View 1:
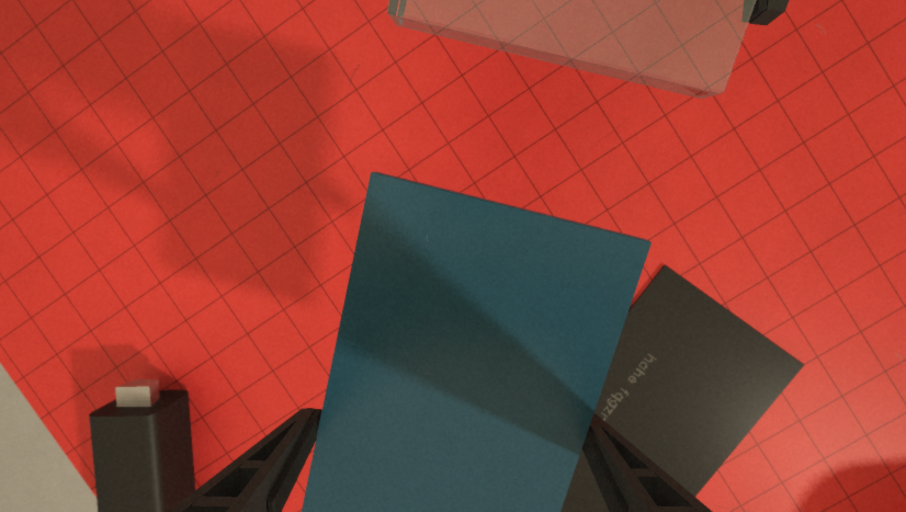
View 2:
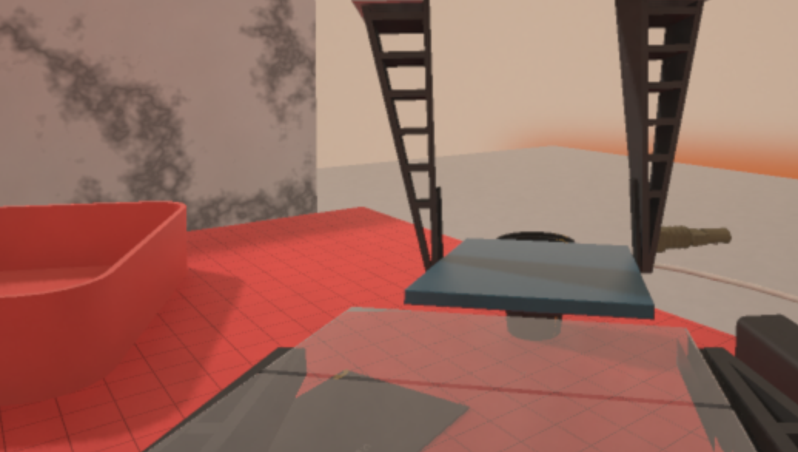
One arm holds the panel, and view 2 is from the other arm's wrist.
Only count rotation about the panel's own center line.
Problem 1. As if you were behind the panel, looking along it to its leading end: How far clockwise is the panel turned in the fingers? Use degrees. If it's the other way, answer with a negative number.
-4.0

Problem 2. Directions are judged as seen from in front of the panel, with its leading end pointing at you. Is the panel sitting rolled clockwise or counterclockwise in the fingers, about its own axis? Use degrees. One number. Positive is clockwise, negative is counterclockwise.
4.0

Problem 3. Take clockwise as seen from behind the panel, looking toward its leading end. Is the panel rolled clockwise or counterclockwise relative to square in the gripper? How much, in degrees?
counterclockwise, 4.0°
